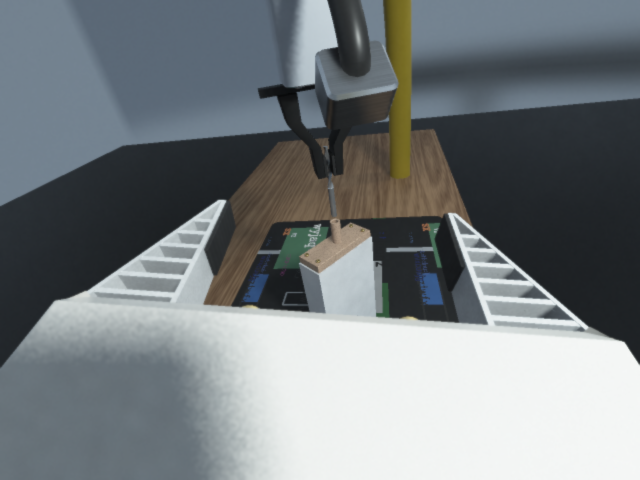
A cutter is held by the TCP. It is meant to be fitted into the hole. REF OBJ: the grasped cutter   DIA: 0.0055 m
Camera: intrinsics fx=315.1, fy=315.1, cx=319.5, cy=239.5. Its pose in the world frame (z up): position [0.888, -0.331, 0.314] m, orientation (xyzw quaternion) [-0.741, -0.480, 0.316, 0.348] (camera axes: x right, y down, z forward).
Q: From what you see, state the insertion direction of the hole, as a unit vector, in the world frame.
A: [0.00, 0.00, -1.00]
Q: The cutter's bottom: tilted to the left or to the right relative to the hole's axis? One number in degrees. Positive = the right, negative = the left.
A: 0
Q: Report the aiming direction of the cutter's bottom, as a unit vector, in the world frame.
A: [-0.01, 0.00, -1.00]
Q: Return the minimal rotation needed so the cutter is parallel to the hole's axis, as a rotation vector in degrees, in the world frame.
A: [0, 0, 0]
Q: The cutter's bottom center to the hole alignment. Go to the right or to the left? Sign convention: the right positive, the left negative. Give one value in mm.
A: 0
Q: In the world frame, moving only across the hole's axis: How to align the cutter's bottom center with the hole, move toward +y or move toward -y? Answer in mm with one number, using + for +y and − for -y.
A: 0
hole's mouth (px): x=334, y=221
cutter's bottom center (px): x=334, y=216
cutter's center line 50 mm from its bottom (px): x=328, y=167
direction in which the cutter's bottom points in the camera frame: [0.13, 0.82, 0.56]
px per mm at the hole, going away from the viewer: 0.5
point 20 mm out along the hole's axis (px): x=332, y=203
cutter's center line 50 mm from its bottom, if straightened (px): x=327, y=167
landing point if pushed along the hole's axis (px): x=334, y=221
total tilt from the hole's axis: 0°
